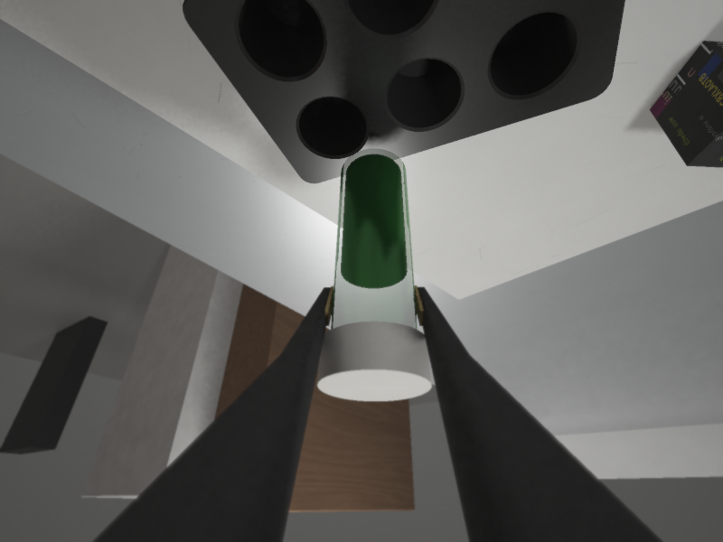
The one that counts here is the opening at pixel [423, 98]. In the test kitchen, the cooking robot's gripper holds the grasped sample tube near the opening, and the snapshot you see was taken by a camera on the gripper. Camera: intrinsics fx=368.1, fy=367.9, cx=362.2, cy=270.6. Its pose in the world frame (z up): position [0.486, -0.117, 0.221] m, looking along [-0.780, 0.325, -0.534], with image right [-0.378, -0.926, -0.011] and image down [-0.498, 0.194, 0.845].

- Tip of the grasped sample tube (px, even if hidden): [373, 173]
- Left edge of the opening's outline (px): [387, 102]
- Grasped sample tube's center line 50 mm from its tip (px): [373, 271]
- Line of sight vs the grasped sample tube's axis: 42°
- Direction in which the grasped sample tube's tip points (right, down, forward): [0.01, -0.84, 0.54]
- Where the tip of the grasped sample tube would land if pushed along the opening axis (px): [373, 148]
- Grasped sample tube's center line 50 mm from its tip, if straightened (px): [374, 271]
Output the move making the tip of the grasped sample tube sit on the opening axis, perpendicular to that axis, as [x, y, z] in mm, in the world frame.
[15.6, -27.4, 0.0]
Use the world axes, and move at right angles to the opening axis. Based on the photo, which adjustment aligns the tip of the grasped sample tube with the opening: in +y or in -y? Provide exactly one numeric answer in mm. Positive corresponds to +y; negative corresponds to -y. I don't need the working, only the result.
-27.4
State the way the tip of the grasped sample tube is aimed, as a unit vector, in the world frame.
[-0.01, 0.00, -1.00]
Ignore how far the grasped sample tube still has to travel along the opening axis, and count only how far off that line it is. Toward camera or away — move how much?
22.0 mm toward the camera.
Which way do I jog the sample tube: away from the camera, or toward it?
toward
